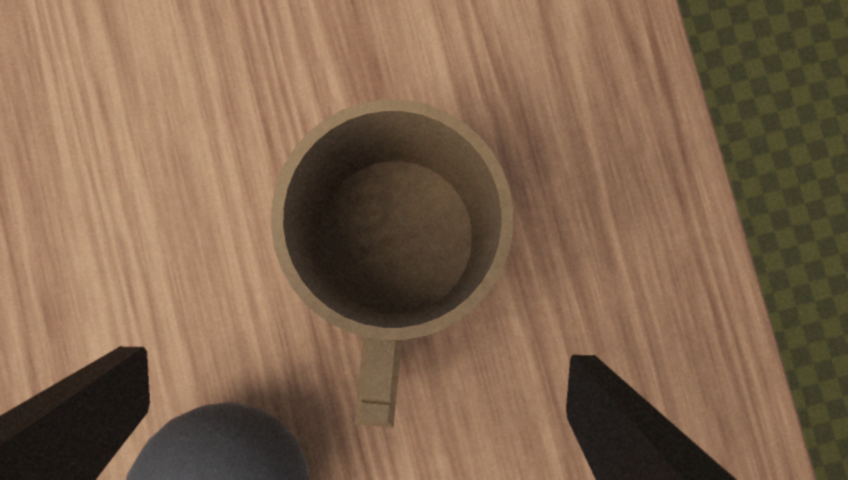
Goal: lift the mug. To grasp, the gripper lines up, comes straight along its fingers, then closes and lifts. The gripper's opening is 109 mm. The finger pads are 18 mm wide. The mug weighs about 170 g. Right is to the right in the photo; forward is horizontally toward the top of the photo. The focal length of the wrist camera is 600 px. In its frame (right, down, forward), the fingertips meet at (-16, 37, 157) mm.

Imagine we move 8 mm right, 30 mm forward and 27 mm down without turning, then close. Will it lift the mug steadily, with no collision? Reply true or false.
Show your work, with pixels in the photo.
Open fingertips: (216, 263) and (569, 271)
Their height above the table: 66 mm
Way in: clear.
The fingers overlap it by 15 mm from their tips.
Width at the pads: 67 mm
Once gripped, the pads press on it about 10° from head-on.
Weight: about 170 g
Center of mass: (393, 248)
The pads can hold that.
Answer: true
